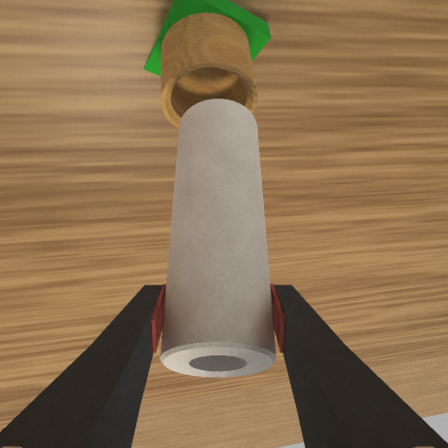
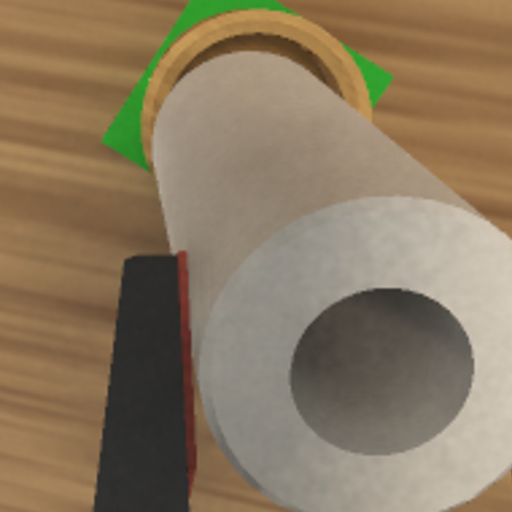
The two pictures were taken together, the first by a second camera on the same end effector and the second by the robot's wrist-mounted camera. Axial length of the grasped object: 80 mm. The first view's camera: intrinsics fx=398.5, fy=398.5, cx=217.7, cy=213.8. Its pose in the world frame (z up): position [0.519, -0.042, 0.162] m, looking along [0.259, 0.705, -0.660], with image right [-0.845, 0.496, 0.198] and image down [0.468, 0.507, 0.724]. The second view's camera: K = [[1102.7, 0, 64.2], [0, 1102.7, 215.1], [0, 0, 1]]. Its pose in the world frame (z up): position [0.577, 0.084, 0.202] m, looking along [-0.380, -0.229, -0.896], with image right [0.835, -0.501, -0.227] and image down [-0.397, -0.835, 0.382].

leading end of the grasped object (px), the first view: (218, 130)
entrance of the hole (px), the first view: (209, 103)
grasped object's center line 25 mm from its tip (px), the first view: (218, 184)
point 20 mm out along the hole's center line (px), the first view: (212, 144)
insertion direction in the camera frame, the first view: [-0.07, -0.86, 0.50]
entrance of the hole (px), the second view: (255, 125)
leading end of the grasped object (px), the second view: (246, 145)
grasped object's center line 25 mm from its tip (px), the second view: (272, 189)
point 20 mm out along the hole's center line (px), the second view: (264, 140)
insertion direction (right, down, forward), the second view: [0.10, -0.19, 0.98]
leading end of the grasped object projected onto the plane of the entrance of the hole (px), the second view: (240, 134)
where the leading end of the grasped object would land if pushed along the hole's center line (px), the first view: (215, 99)
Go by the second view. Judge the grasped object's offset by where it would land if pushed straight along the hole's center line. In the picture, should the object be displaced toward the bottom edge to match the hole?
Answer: No
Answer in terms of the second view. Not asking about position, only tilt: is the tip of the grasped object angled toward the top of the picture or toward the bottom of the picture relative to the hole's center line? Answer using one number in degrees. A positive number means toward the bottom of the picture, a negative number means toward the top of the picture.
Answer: -5
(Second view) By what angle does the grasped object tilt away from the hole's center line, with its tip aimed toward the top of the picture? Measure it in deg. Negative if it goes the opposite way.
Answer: 5
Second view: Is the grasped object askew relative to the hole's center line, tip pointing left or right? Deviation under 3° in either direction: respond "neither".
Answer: left
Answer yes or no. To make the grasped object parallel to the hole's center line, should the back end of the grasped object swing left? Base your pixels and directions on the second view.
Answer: yes
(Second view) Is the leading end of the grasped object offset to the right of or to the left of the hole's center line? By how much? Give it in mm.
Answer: 2.2 mm left
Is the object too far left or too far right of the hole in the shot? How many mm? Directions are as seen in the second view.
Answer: Left, 2.2 mm
